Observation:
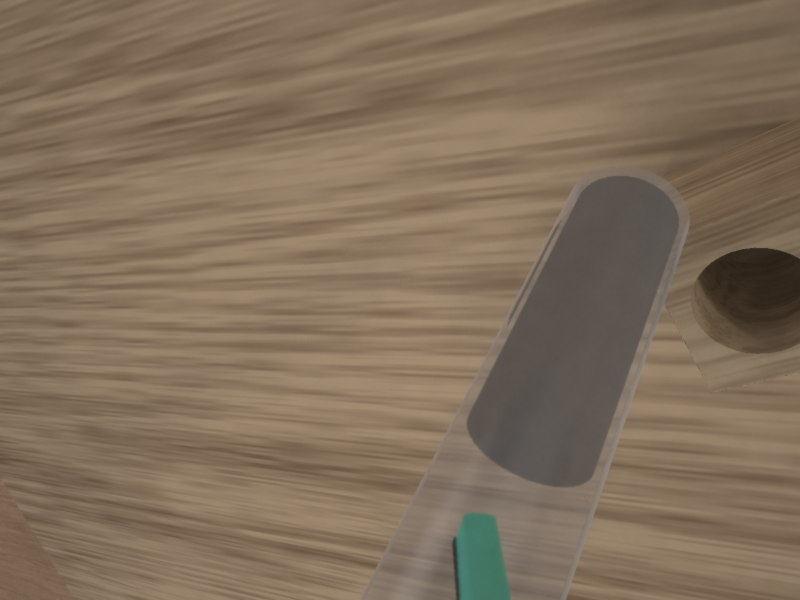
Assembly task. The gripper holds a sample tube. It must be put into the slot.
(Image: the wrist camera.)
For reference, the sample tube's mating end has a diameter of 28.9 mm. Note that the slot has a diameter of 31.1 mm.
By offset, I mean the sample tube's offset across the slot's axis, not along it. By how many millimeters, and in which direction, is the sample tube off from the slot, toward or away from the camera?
25.3 mm toward the camera
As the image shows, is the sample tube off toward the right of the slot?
No
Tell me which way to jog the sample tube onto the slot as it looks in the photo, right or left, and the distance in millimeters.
Right, 33.4 millimeters
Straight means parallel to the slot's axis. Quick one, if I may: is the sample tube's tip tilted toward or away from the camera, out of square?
Toward
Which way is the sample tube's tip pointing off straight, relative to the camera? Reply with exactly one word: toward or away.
toward
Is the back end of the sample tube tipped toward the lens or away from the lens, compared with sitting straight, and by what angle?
Away from the lens, 17°
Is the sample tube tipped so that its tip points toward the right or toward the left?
Its tip points toward the right.
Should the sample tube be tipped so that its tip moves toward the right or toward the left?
Its tip should move toward the left.
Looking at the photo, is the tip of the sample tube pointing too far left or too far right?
It's pointing too far right.
